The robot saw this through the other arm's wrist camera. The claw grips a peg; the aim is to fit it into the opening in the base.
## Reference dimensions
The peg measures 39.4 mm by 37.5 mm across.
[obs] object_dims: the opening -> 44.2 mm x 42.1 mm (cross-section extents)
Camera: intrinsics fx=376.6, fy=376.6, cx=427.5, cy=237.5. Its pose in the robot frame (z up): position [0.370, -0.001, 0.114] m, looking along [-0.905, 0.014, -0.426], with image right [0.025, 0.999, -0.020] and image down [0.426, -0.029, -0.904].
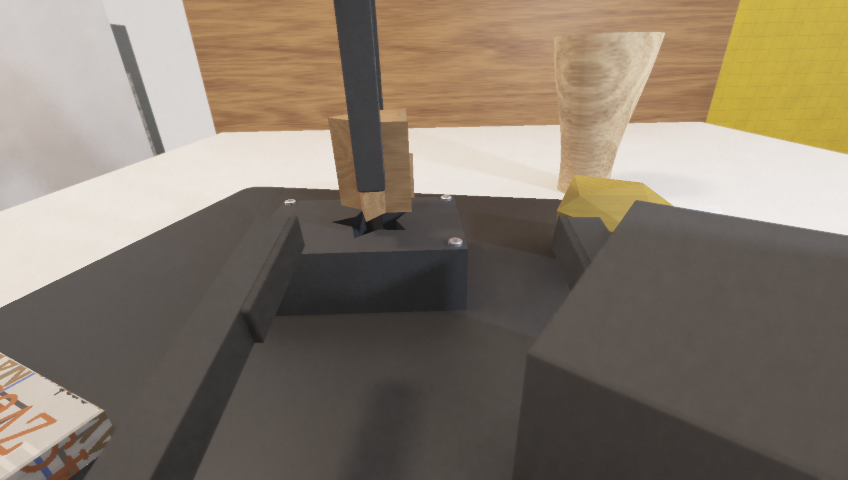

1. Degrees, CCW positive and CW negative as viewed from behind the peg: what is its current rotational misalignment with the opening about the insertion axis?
3°

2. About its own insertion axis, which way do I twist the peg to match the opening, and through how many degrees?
Clockwise, through 3 degrees.

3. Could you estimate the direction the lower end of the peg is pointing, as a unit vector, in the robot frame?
[-0.12, 0.00, -0.99]

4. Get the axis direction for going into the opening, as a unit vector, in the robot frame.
[0.00, 0.00, -1.00]

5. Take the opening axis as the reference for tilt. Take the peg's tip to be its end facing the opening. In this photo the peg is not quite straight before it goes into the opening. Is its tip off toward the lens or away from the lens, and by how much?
Away from the lens, 7°

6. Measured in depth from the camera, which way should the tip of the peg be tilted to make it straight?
Toward the camera

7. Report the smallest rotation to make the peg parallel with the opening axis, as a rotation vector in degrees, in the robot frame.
[0, -7, 0]

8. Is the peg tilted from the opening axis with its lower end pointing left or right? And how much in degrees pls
Right, 1 deg

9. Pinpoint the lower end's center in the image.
(379, 203)

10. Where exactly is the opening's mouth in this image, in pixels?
(373, 220)

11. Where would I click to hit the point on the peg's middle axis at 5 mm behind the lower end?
(379, 194)

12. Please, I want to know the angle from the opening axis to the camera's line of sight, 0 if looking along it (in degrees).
68 deg

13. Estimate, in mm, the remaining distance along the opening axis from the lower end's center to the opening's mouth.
10 mm

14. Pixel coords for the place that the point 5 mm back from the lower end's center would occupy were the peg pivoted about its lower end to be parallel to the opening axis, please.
(379, 194)

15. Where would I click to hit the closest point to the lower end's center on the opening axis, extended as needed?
(371, 203)
